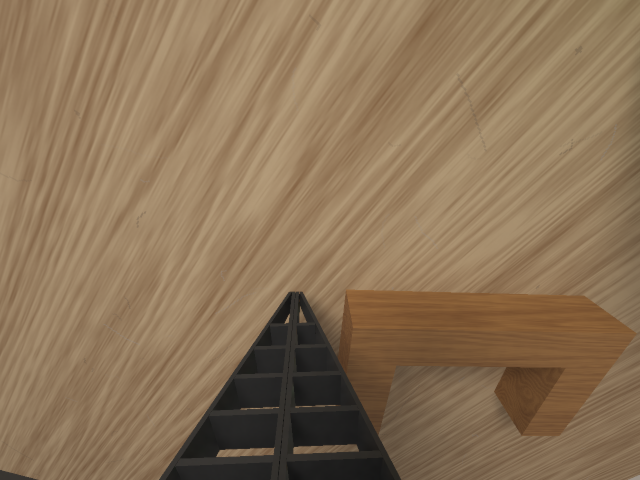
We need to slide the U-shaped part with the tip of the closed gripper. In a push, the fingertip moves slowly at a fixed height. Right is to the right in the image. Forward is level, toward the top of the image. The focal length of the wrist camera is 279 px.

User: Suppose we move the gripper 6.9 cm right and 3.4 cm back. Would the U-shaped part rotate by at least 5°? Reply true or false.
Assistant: false

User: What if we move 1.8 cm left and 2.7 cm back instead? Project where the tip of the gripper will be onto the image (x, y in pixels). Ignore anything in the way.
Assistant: [263, 340]

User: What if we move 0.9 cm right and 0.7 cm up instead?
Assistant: [314, 308]
